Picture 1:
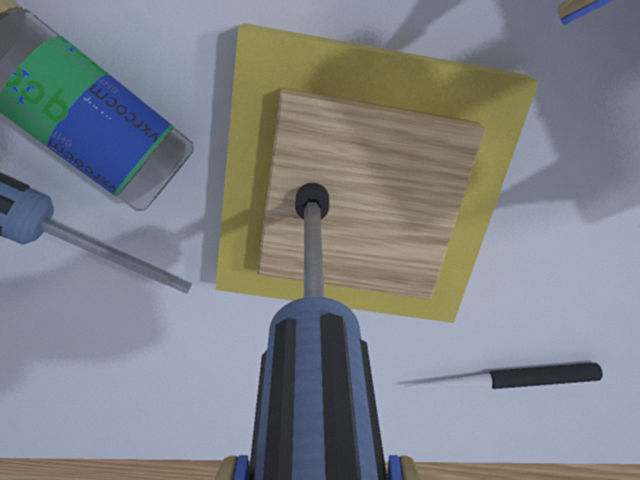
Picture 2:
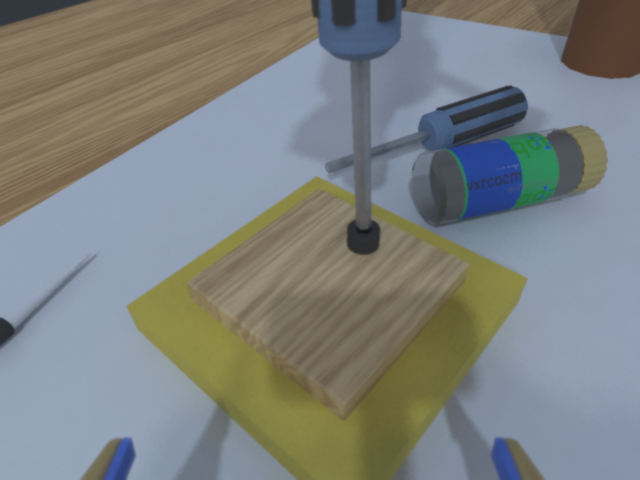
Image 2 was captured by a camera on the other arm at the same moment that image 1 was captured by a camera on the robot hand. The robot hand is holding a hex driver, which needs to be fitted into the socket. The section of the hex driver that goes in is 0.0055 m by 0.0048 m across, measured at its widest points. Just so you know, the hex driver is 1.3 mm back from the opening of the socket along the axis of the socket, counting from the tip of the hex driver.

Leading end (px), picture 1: (312, 208)
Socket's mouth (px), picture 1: (312, 206)
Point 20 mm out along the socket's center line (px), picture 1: (311, 232)
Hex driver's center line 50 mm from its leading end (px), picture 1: (313, 294)
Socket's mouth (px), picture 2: (363, 228)
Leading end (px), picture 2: (363, 225)
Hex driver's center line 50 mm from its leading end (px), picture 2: (360, 93)
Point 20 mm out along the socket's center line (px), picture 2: (365, 182)
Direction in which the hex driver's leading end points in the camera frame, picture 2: [0.08, 0.73, 0.68]
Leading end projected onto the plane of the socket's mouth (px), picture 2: (363, 228)
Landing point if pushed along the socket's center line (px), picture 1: (312, 206)
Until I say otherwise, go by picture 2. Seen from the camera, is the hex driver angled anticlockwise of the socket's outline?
Yes
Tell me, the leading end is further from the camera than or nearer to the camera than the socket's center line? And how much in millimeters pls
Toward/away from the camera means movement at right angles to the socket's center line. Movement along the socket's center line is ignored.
0.0 mm
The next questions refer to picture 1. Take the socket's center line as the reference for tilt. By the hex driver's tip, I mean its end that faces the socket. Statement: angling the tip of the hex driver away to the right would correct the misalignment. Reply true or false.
true
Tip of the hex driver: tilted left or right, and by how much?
Left by 2°
